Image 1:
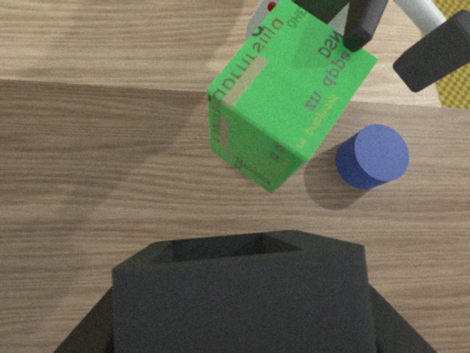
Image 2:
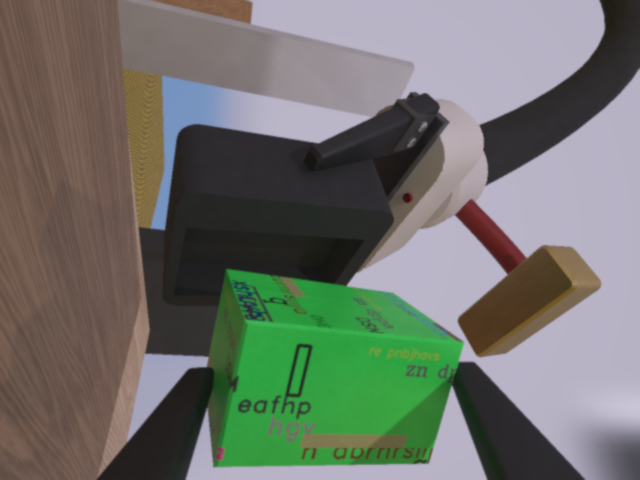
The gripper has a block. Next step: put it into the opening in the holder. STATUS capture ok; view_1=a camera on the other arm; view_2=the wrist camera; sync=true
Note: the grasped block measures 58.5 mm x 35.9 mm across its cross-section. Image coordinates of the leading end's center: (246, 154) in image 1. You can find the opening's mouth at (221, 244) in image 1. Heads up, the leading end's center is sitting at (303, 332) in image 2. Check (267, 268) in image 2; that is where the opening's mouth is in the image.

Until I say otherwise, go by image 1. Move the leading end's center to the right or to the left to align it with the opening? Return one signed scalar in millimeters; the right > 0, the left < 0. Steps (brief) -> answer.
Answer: Leading end at (246, 154), opening at (221, 244)
Gap along the axis ≈ 32.9 mm
Pushed straight in, it lands at (253, 242)
Its miss has a component of 31.8 px to the right
Scale that way ≈ 2.67 px/mm
Offset = 31.8 / 2.67 = 11.9 mm
Answer: -11.9
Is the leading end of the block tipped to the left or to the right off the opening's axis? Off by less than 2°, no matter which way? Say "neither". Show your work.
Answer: Leading end at (246, 154)
30 mm back along its center line: (289, 96)
If it were straight, that would be at (239, 78)
The difference has a component of 49.3 px to the right
At about 2.55 px/mm, that's 49.3 / 2.55 = 19.3 mm
Its back end leans asin(19.3 / 30) = 40° that way, so its leading end points to the left
Answer: left
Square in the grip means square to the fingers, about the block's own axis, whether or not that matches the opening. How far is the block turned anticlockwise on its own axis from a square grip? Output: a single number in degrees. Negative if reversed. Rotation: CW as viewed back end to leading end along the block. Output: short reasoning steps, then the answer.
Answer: Across its leading end, its midline runs from (209, 128) to (283, 181)
Square in the fingers, that would run from (210, 124) to (279, 182)
So it's rolled about 15° clockwise
Answer: -15
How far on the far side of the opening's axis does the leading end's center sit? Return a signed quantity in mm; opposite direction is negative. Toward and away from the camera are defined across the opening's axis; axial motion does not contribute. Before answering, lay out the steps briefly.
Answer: Image 1: leading end at (246, 154), opening at (221, 244)
Image 2: leading end at (303, 332), opening at (267, 268)
Let g be the gap along the axis, d the offset away from image 1's camera, and s the offset to the right in image 1
s ≈ 11.9 mm
In image 1 it looks 32.1 mm out along the axis: 0.99 g + 0.11 d - 0.01 s = 32.1
In image 2 it looks 8.8 mm across the axis (right is positive): -0.91 d + 0.41 s = 8.8
Solving: g = 33.0 mm, d = -4.3 mm
Answer: -4.3
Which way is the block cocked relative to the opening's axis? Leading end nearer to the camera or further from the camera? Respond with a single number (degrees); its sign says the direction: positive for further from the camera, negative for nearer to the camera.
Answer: -10
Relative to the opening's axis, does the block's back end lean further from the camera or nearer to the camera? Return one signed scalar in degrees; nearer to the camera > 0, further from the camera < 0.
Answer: -10
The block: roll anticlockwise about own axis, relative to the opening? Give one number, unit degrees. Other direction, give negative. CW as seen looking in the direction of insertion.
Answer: -4
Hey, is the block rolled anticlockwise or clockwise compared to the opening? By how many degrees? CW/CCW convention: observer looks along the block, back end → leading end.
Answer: 4° clockwise
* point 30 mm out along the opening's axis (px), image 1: (215, 166)
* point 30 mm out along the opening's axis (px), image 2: (277, 339)
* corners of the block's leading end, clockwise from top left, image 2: (228, 271), (389, 293), (366, 383), (207, 374)
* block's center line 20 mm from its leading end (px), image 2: (321, 360)
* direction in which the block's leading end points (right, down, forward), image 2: [-0.30, -0.21, 0.93]
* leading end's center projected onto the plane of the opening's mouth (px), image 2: (288, 251)
